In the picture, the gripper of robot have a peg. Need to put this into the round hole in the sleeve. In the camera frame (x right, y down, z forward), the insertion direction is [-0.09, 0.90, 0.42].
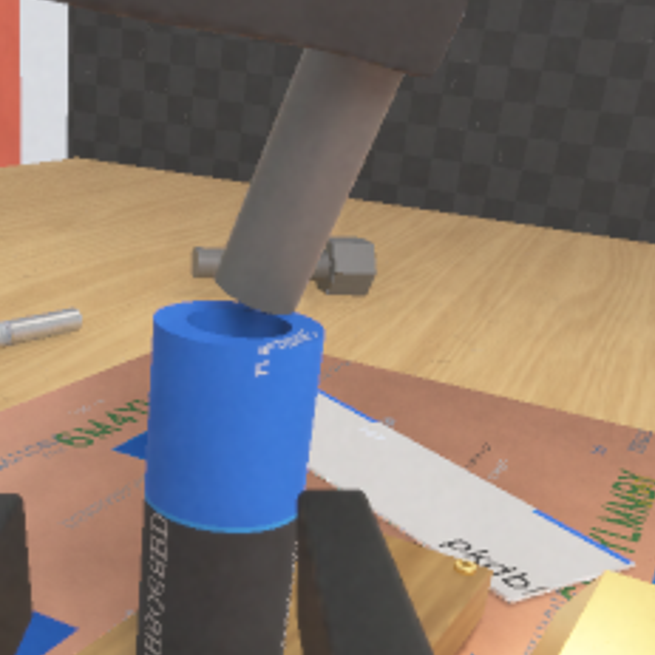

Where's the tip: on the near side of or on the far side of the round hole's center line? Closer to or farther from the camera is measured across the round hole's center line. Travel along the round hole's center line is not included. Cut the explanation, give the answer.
Far side

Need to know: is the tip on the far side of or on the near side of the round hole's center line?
Far side

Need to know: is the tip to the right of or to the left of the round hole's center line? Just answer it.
Right

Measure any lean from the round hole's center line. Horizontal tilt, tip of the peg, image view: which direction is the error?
Left

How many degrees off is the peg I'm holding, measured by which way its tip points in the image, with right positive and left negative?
-16.9°

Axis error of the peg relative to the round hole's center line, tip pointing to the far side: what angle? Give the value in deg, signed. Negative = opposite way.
7.9

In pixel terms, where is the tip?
(255, 291)

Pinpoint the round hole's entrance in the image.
(239, 322)

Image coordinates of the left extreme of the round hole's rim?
(186, 317)

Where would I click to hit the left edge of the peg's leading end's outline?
(213, 275)

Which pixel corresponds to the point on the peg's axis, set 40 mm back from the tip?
(351, 67)

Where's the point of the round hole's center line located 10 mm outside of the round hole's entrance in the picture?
(244, 263)

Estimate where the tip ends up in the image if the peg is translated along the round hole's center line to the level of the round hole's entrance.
(253, 306)

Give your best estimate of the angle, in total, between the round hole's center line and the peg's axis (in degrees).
18.6°
